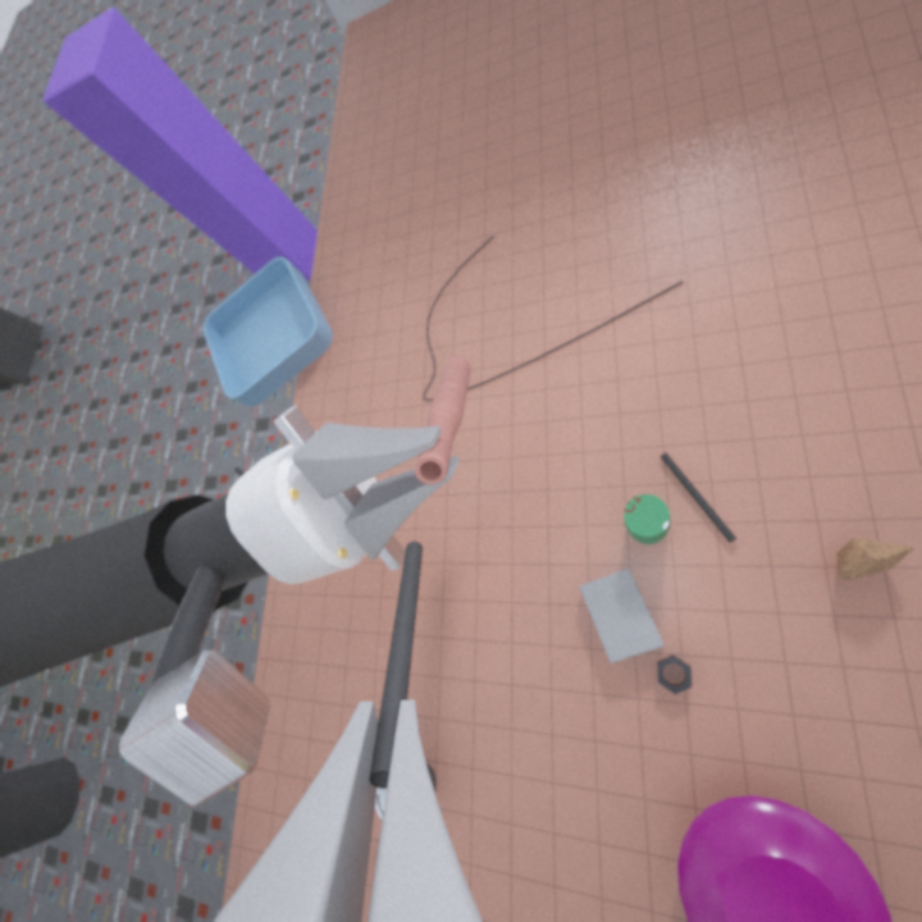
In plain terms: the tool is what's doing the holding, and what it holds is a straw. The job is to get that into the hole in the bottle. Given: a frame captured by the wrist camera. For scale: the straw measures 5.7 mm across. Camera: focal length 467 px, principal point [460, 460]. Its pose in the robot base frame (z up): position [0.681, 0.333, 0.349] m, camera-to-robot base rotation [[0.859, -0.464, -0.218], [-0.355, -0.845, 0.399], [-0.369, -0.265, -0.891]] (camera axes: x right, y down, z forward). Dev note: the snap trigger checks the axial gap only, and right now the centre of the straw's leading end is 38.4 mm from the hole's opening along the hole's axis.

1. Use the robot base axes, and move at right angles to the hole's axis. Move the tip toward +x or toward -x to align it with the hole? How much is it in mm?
5 mm +x
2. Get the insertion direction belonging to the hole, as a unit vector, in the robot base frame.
[0.07, 0.71, -0.70]
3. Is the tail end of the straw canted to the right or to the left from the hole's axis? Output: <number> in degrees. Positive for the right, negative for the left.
+4
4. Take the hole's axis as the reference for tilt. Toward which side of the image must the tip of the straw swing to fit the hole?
Right
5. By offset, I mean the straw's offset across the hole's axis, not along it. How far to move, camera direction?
8 mm toward the camera.
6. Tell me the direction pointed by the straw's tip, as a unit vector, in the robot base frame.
[0.00, 0.73, -0.68]
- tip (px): [414, 548]
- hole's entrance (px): [430, 470]
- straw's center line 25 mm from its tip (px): [407, 603]
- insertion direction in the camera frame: [0.07, -0.44, 0.90]
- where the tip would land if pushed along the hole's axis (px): [429, 489]
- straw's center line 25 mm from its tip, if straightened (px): [400, 603]
